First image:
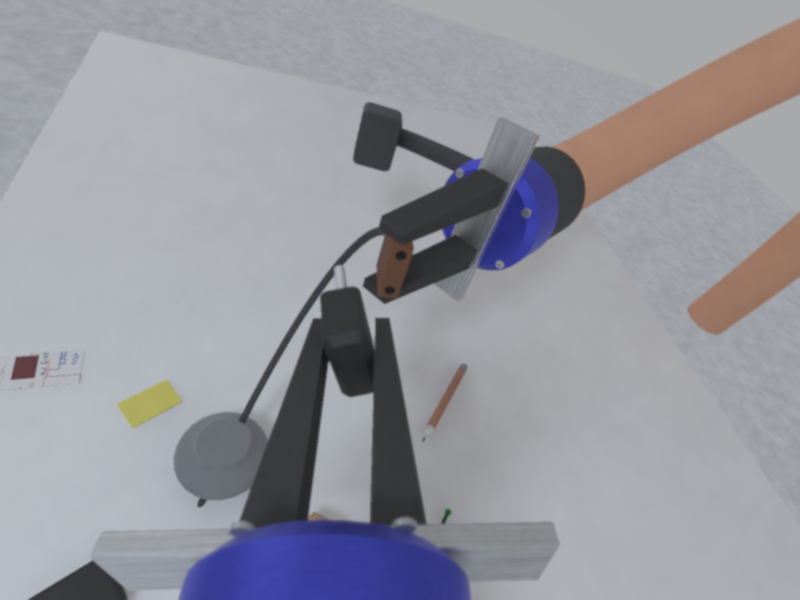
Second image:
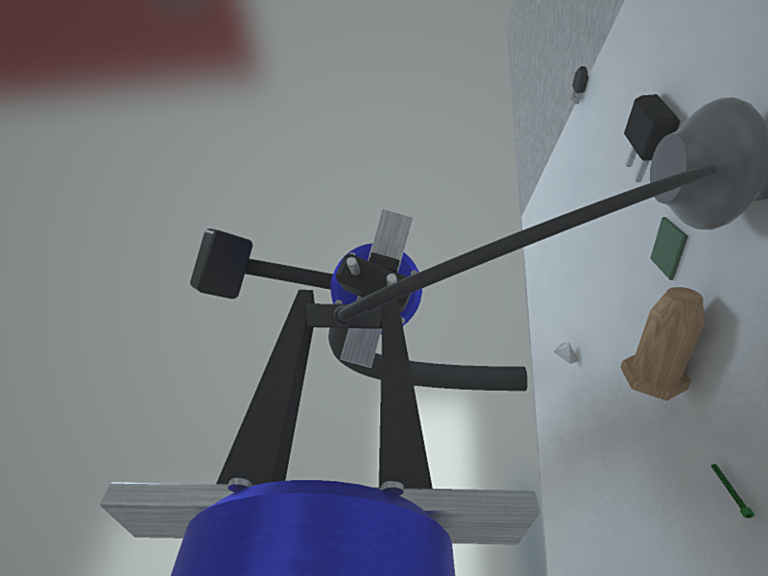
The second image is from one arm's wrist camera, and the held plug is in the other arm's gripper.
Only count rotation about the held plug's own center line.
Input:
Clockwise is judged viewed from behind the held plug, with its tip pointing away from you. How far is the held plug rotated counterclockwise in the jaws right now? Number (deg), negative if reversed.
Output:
7

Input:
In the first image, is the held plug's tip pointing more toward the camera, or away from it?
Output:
Away
